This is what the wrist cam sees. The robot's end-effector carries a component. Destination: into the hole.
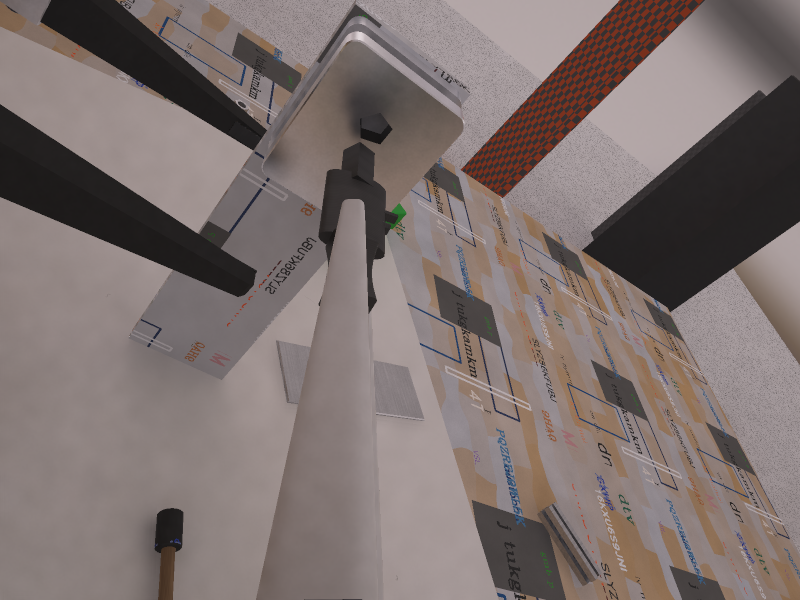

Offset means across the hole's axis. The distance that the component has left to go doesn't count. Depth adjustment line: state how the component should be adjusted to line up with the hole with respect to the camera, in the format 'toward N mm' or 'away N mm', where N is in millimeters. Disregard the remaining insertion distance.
toward 4 mm

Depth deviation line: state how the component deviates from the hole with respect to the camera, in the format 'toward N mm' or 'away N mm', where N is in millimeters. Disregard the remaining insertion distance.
away 4 mm

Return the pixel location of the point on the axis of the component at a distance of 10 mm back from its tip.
[357, 175]

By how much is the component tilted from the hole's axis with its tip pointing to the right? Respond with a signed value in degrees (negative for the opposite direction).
-1

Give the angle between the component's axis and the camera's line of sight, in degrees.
34

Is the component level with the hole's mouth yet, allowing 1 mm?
no

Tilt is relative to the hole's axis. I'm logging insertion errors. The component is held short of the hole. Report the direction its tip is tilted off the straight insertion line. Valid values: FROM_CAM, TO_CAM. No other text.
TO_CAM

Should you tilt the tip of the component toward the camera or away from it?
away

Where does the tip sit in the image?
[358, 155]

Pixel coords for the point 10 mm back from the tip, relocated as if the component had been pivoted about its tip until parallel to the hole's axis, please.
[357, 172]

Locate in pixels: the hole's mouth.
[374, 128]

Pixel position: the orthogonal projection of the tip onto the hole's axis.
[373, 142]

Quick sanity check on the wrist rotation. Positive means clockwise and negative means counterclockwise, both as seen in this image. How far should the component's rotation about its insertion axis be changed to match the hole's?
13°

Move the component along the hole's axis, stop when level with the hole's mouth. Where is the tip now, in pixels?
[360, 141]

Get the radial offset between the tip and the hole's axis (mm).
6
